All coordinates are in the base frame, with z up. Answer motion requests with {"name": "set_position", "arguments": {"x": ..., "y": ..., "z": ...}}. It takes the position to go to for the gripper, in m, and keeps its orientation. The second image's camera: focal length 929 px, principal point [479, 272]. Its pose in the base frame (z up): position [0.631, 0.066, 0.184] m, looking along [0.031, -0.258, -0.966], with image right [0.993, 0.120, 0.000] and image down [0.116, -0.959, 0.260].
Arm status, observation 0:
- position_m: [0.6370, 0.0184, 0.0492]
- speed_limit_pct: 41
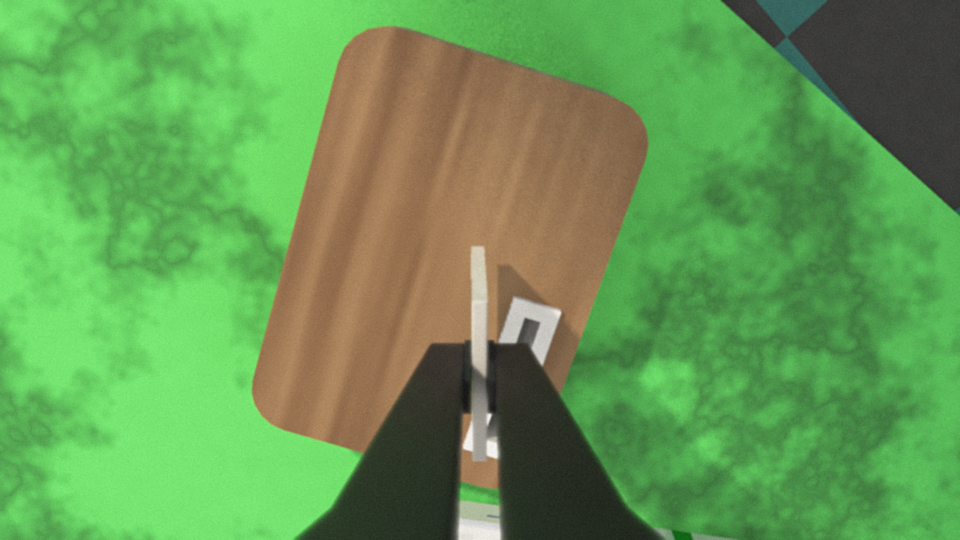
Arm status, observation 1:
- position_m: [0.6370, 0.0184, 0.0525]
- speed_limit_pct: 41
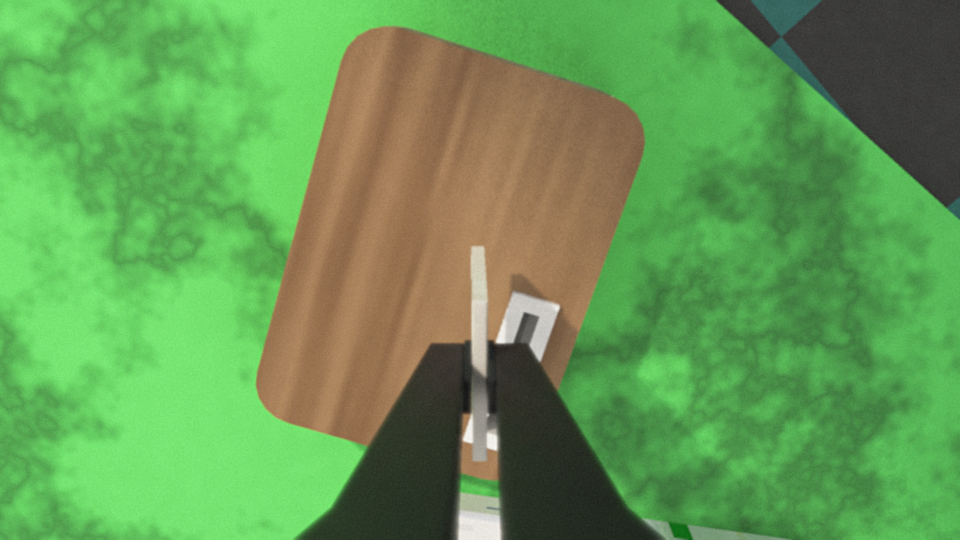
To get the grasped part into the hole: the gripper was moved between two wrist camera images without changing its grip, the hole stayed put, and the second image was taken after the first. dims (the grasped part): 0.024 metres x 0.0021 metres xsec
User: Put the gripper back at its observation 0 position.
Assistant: {"name": "set_position", "arguments": {"x": 0.6370, "y": 0.0184, "z": 0.0492}}
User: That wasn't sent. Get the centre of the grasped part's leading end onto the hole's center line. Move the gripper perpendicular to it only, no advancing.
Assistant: {"name": "set_position", "arguments": {"x": 0.6448, "y": 0.0046, "z": 0.0525}}
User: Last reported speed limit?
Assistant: 41%
